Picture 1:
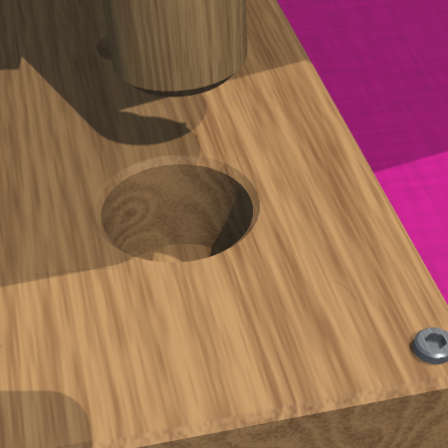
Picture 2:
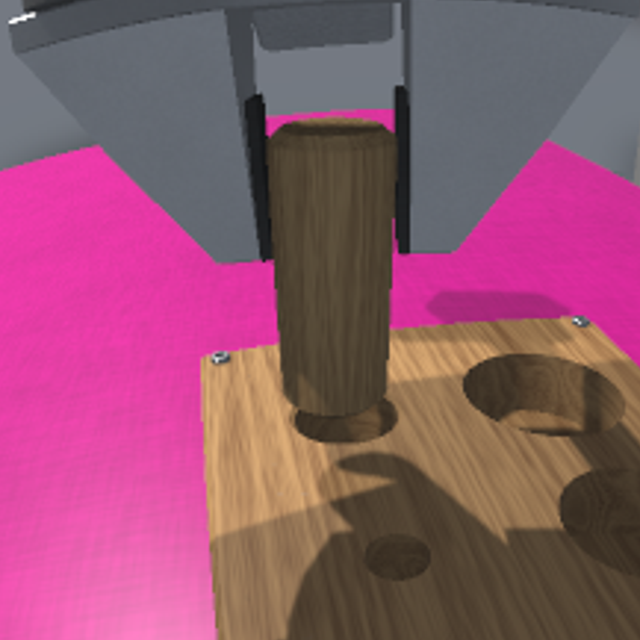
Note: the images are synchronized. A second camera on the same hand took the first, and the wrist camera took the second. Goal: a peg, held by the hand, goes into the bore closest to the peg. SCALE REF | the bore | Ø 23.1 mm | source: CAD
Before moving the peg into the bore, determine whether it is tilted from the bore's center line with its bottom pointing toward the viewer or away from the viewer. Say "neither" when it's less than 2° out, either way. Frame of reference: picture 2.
Away

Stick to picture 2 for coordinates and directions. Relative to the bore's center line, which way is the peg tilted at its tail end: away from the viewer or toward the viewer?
Toward

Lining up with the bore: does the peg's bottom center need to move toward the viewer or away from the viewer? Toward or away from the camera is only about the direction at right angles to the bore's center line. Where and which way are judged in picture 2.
Away

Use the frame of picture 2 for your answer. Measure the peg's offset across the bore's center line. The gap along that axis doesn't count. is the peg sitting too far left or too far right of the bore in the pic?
too far left

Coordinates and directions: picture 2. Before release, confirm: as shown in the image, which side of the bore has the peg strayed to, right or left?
Left

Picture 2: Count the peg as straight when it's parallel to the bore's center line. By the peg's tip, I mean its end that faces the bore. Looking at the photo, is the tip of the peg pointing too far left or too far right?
It's pointing too far left.
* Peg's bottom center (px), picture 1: (181, 69)
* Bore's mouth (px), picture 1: (176, 205)
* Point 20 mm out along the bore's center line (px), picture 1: (168, 85)
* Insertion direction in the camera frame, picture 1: [0.03, 0.63, 0.77]
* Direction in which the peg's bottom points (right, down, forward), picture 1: [0.08, 0.67, 0.73]
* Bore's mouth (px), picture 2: (346, 412)
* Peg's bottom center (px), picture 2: (334, 394)
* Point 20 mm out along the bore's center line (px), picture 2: (341, 332)
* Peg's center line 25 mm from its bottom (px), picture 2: (333, 277)
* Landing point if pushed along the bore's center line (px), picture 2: (338, 451)
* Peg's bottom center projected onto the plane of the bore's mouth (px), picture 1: (184, 146)
